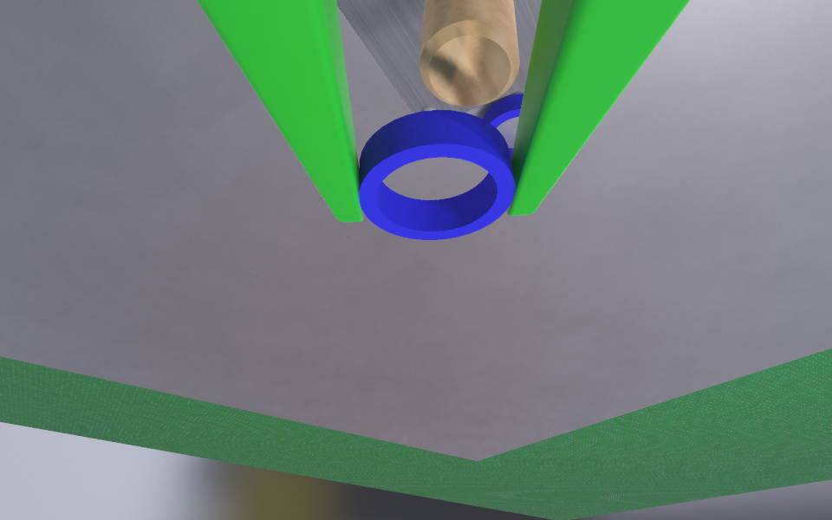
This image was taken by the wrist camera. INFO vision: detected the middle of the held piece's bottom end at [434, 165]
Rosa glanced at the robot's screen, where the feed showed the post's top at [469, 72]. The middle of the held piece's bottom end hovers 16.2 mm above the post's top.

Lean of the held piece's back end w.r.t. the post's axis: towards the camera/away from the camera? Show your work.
Leading end at [434, 165]
10 mm back along its center line: [437, 203]
If it were straight, that would be at [432, 200]
The difference has a component of 2.5 px away from the camera
At about 3.28 px/mm, that's 2.5 / 3.28 = 0.8 mm
Its back end leans asin(0.8 / 10) = 5° that way, so its leading end points towards the camera
Answer: Away

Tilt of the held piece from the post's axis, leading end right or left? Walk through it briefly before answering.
Leading end at [434, 165]
10 mm back along its center line: [437, 203]
If it were straight, that would be at [432, 200]
The difference has a component of 4.5 px right
At about 4.96 px/mm, that's 4.5 / 4.96 = 0.9 mm
Its back end leans asin(0.9 / 10) = 5° that way, so its leading end points left
Answer: Left

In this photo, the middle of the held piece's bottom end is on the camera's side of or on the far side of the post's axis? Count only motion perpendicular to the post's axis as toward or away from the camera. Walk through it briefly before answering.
Leading end at [434, 165], post at [469, 72]
Gap along the axis ≈ 16.2 mm
Pushed straight on, it lands at [436, 114]
Its miss has a component of 41.5 px away from the camera
Scale that way ≈ 3.76 px/mm
Offset = 41.5 / 3.76 = 11.0 mm
Answer: Far side

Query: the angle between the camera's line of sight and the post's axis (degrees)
36

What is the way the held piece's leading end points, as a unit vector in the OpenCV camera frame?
[-0.04, -0.86, 0.51]

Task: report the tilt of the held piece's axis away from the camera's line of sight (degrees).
49

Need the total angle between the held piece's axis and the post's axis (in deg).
7
